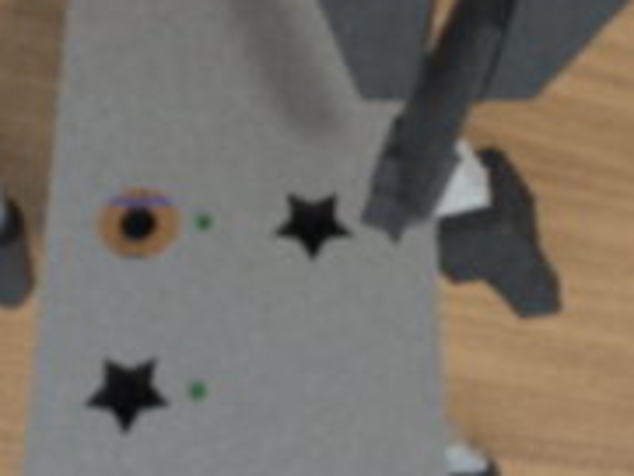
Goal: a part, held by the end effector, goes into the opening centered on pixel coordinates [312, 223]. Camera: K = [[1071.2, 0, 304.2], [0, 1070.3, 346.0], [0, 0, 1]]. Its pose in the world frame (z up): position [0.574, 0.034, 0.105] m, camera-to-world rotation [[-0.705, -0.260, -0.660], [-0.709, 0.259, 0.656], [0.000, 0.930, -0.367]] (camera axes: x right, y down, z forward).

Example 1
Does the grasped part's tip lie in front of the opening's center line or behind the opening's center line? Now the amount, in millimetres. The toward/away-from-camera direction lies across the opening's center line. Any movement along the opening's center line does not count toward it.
In front, 3.3 mm
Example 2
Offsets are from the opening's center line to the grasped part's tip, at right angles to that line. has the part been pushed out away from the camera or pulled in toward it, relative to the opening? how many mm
pulled in toward the camera, 3.3 mm
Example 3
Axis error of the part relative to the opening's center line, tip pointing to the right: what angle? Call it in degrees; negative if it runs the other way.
-7.6
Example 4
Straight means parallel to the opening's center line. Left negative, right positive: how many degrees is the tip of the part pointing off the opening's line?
-7.6°
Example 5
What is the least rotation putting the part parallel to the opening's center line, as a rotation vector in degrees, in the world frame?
[0, 0, 8]
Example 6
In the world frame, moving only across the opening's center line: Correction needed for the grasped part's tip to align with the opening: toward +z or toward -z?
-z
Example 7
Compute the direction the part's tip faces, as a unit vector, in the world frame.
[-0.61, 0.79, 0.00]
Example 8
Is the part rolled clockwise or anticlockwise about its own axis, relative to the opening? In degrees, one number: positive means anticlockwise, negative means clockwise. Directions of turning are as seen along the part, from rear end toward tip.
3.8
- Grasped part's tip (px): (390, 217)
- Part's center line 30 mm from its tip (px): (464, 49)
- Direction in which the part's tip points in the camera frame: [-0.13, 0.36, 0.92]
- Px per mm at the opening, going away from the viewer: 7.5
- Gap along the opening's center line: 9.0 mm
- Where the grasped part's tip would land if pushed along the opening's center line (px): (384, 254)
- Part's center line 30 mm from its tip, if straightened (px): (417, 46)
